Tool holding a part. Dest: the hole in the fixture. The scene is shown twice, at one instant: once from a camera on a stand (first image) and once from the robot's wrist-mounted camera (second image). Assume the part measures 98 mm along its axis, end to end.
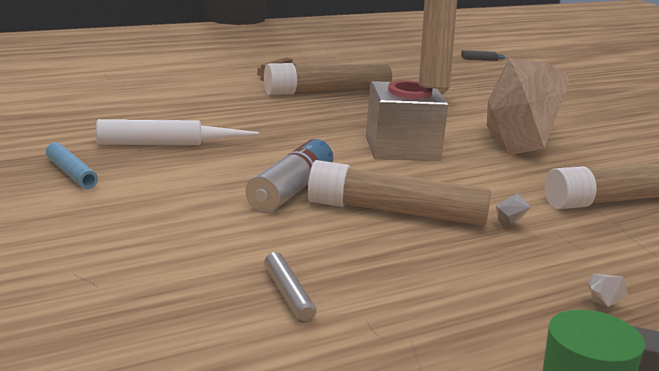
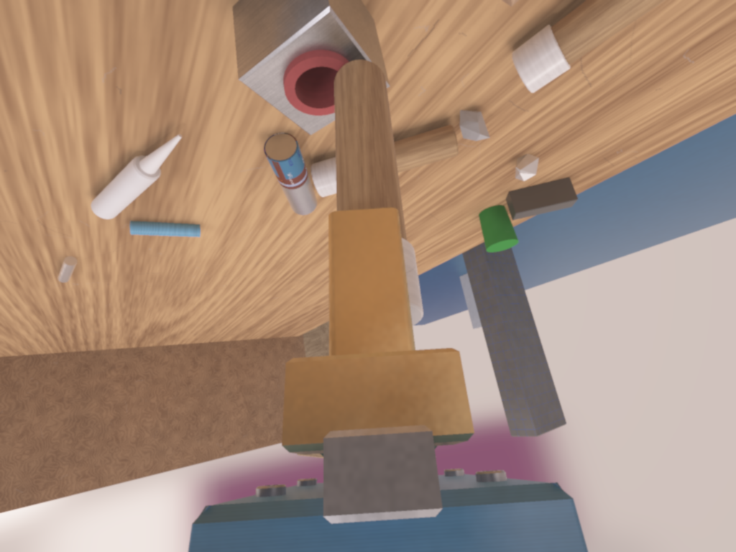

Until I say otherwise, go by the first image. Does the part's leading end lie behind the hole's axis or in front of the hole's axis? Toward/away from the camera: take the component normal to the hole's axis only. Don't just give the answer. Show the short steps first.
The first image: tip at (434, 87), hole at (410, 86)
The second image: tip at (360, 83), hole at (321, 88)
Let g be the gap along the axis, d the offset away from the first image's camera, and s the offset to the right in the first image
s ≈ 15.1 mm
In the first image it looks 1.1 mm out along the axis: 0.96 g + 0.28 d = 1.1
In the second image it looks 0.2 mm out along the axis: 0.7 g - 0.68 d - 0.22 s = 0.2
Solving: g = 2.0 mm, d = -3.1 mm
=> in front
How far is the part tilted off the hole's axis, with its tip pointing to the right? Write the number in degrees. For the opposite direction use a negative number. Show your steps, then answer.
Tip at (434, 87)
50 mm back along its center line: (440, 7)
If it were straight, that would be at (443, 9)
The difference has a component of 3.5 px to the left
At about 1.62 px/mm, that's 3.5 / 1.62 = 2.2 mm
Its rear end leans asin(2.2 / 50) = 3° that way, so its tip points to the right
=> 3
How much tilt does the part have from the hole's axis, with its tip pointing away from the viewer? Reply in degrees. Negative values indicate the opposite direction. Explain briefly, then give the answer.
If it were straight, the part would be seen about 74° from end-on
It's seen about 86° from end-on
Its rear end leans 86 - 74 = 12° away from the viewer, so its tip points toward the viewer
=> -12
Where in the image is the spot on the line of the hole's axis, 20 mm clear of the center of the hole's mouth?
(413, 56)
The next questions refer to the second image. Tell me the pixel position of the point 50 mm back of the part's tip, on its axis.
(367, 181)
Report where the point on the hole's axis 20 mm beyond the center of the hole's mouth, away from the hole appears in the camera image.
(327, 130)
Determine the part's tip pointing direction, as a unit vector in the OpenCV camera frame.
[-0.06, -0.88, 0.47]
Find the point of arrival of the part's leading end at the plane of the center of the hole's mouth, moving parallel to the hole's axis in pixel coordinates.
(359, 79)
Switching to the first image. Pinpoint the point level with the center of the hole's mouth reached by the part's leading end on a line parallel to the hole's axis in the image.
(433, 90)
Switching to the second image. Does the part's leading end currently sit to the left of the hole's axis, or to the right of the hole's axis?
right
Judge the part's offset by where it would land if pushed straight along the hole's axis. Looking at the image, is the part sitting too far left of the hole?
No
